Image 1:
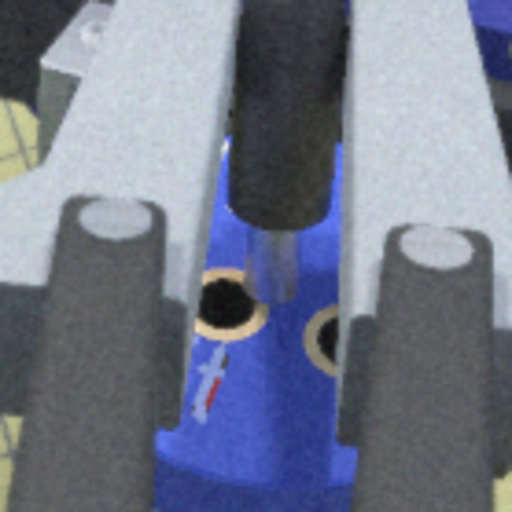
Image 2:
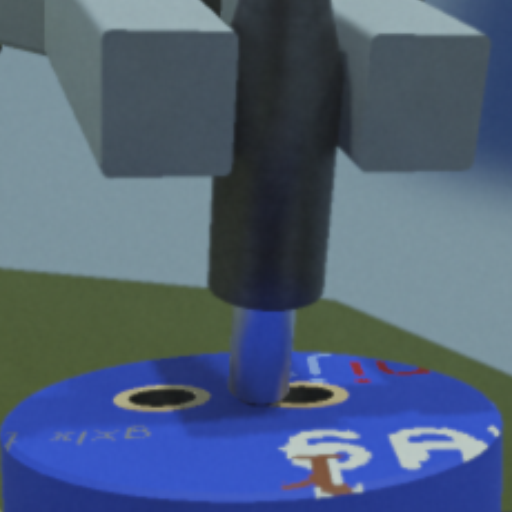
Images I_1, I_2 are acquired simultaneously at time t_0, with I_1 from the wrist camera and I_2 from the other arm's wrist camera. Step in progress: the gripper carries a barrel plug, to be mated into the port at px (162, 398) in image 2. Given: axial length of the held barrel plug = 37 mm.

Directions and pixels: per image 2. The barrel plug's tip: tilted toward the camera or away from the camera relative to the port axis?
Away

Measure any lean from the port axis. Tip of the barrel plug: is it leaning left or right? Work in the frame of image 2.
Left.

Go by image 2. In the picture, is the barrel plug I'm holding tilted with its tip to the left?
Yes

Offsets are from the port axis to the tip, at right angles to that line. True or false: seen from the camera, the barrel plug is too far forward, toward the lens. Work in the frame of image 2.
True

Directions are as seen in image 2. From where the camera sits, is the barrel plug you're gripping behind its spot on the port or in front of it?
In front
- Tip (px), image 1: (270, 293)
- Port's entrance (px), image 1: (349, 341)
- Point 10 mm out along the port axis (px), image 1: (359, 279)
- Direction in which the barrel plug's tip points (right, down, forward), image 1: [-0.07, 0.88, 0.48]
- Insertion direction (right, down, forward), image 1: [-0.05, 0.70, 0.71]
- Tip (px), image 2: (258, 395)
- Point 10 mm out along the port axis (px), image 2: (159, 291)
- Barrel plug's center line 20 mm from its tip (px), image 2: (272, 187)
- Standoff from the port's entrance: 0.7 mm
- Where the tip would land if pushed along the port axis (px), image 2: (258, 402)
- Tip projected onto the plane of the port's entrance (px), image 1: (269, 297)
